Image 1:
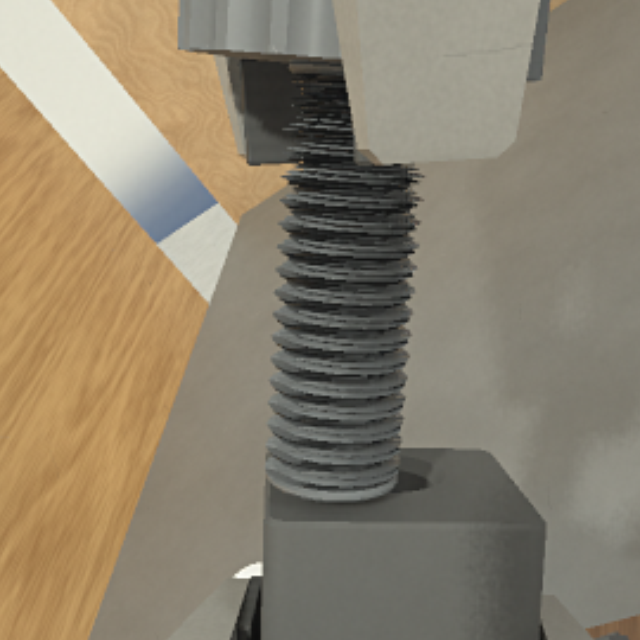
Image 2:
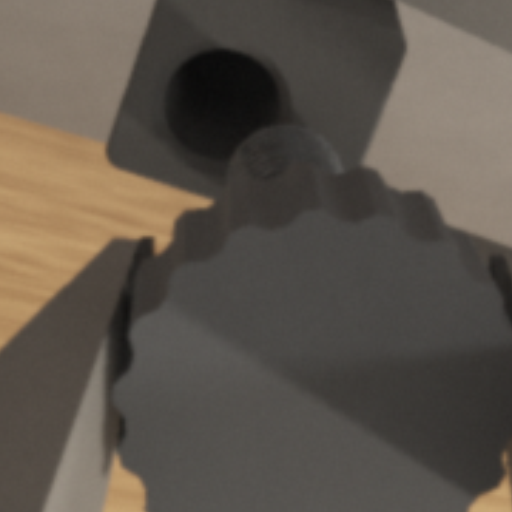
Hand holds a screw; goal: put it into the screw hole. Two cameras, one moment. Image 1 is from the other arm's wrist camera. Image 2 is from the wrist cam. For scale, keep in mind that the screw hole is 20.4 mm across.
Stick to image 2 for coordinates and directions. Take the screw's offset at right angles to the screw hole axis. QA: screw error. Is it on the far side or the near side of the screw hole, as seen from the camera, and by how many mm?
Far side, 9 mm
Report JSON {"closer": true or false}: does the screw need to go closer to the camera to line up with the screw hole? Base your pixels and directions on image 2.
{"closer": true}
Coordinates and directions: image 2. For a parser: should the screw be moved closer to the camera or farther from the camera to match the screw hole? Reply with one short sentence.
It should be moved closer to the camera.
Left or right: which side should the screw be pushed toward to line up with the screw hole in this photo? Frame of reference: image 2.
left
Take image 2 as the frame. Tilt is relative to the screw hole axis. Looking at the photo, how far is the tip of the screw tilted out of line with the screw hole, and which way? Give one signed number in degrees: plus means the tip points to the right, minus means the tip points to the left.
-5°
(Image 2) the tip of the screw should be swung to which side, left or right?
right
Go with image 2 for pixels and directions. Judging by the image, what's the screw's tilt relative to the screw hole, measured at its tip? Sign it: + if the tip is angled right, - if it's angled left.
-5°
